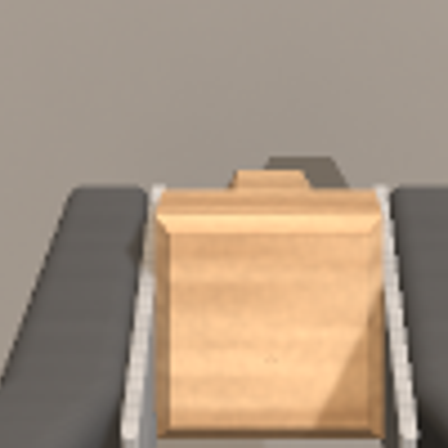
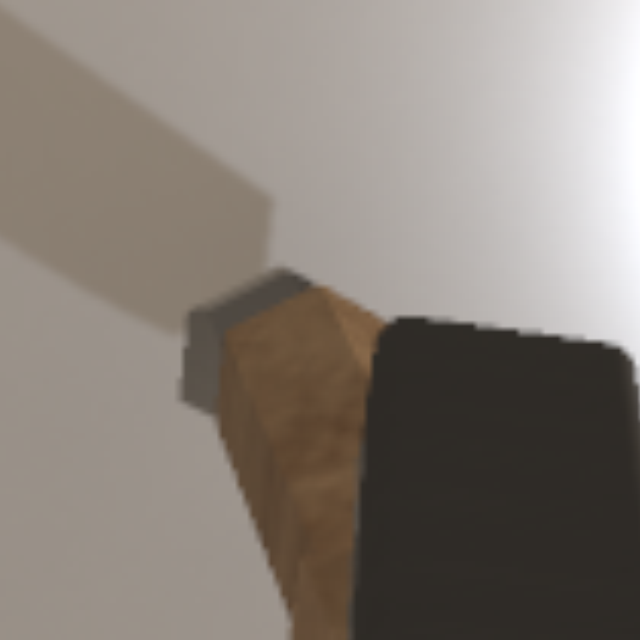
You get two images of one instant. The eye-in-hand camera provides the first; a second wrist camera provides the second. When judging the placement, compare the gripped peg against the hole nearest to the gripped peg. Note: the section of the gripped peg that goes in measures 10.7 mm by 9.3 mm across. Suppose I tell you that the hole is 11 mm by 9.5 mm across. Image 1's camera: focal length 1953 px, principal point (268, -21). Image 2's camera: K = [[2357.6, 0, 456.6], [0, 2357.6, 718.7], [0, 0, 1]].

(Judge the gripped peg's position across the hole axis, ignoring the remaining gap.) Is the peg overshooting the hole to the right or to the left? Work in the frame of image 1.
left
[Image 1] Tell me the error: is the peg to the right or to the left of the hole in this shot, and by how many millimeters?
To the left, 3 millimeters
